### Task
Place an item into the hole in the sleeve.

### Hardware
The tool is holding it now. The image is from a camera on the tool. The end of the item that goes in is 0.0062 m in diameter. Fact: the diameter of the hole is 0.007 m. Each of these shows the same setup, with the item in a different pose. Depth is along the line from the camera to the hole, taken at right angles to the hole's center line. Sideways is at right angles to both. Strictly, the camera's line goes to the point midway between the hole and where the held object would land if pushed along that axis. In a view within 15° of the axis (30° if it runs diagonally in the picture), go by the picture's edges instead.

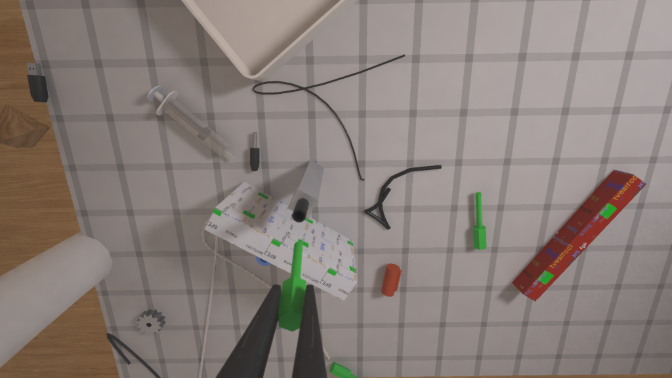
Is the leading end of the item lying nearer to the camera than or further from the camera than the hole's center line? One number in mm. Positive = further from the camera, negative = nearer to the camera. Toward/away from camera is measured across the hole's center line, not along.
21.1
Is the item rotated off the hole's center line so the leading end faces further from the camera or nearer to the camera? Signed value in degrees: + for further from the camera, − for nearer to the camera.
-5
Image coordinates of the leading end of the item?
(298, 245)
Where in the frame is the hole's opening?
(299, 215)
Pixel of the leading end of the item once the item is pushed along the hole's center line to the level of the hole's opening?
(298, 244)

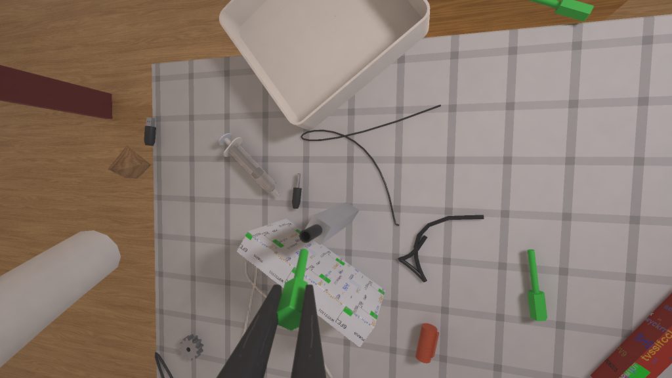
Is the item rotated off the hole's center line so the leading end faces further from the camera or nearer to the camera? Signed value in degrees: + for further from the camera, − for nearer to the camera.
6
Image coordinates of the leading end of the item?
(304, 252)
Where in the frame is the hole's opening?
(305, 236)
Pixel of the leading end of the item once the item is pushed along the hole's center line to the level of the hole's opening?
(306, 250)

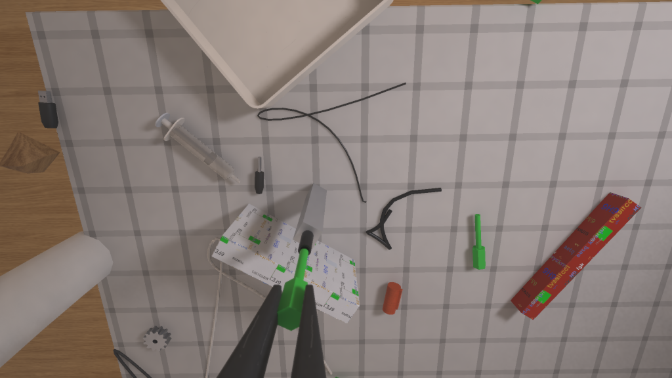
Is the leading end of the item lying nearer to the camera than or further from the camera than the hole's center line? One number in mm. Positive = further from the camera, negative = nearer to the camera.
0.0
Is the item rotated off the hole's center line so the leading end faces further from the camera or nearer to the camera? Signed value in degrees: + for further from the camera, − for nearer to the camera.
0
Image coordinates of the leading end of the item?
(304, 252)
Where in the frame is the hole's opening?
(304, 250)
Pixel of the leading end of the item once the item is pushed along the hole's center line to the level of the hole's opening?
(304, 250)

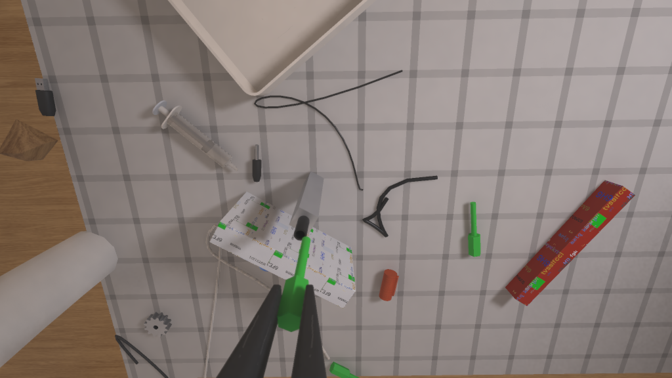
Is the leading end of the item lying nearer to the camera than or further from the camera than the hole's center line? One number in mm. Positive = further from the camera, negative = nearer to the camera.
-2.1
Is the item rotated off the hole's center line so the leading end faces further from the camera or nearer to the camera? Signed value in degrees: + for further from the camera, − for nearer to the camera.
-9
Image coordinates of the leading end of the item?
(306, 240)
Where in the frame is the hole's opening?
(300, 234)
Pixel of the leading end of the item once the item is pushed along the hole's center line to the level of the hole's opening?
(307, 233)

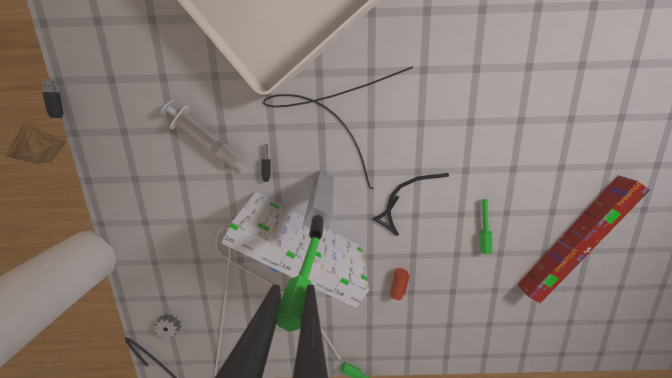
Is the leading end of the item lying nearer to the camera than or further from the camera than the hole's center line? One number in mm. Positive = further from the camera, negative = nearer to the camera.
1.2
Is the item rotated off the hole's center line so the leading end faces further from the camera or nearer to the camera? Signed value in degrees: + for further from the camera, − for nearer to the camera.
-10
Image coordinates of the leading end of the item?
(315, 240)
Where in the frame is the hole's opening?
(315, 234)
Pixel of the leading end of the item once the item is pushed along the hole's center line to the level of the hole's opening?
(315, 236)

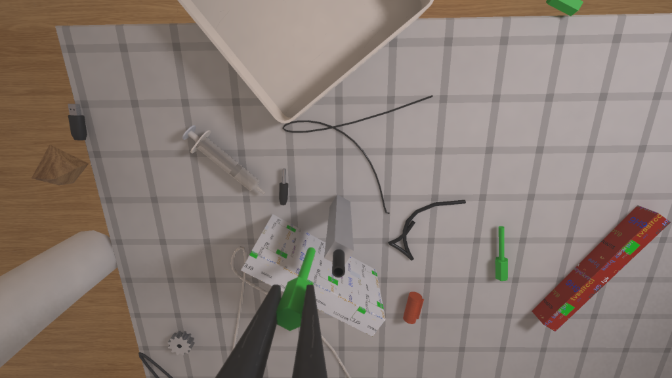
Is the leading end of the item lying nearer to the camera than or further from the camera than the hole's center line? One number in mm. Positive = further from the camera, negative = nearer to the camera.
-15.2
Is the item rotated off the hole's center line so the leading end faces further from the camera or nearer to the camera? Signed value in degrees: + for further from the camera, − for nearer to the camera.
0
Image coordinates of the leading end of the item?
(311, 251)
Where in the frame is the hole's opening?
(338, 271)
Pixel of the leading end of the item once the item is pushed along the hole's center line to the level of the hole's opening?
(311, 250)
